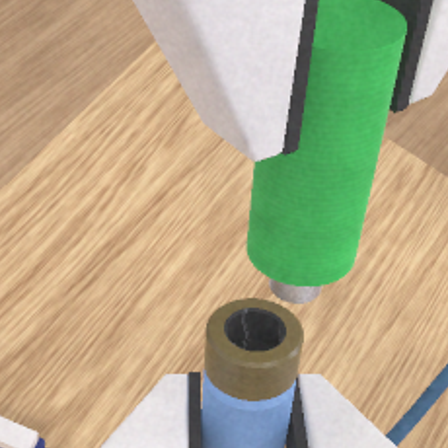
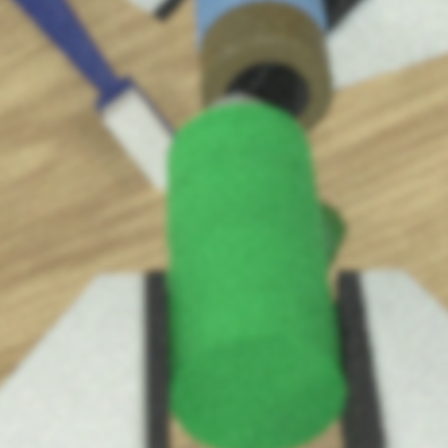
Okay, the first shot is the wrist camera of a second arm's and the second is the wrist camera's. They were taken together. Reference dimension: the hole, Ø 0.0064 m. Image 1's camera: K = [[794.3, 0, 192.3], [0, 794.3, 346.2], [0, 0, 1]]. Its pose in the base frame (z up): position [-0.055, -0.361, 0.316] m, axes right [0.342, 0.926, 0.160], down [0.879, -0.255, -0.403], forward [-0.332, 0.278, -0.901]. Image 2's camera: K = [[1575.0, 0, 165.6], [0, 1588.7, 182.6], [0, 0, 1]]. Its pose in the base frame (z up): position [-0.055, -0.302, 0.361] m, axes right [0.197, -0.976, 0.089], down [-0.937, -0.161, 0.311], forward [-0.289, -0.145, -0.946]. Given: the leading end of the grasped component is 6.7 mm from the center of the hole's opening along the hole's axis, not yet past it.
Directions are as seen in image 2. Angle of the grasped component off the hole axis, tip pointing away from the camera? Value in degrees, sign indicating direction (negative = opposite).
0
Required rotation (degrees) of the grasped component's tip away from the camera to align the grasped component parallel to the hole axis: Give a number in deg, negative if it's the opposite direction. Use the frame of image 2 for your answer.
0
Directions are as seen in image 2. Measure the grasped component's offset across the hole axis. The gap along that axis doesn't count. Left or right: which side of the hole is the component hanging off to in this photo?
left
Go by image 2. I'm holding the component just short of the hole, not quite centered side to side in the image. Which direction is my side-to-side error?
Leftward.
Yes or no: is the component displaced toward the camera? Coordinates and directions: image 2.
Yes
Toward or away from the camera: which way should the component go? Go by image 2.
Away from the camera
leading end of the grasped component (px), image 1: (295, 286)
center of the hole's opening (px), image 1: (255, 329)
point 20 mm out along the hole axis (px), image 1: (272, 180)
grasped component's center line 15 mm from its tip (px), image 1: (313, 167)
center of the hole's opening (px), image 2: (267, 96)
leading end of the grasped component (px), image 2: (236, 123)
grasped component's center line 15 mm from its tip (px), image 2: (246, 251)
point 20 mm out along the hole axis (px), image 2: (284, 258)
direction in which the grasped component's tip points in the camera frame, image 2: [-0.01, -0.63, 0.78]
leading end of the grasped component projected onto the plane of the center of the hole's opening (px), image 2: (232, 74)
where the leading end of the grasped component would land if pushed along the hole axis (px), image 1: (288, 330)
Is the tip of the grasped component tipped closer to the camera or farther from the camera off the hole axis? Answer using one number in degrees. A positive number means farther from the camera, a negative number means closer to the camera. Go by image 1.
0
